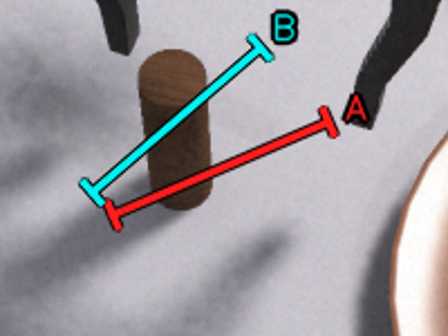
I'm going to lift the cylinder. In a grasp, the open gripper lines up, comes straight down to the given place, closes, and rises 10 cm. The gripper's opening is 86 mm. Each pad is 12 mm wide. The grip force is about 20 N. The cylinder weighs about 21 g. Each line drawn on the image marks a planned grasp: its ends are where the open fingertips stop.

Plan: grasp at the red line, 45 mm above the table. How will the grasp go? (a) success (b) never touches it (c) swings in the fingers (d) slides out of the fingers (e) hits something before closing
b
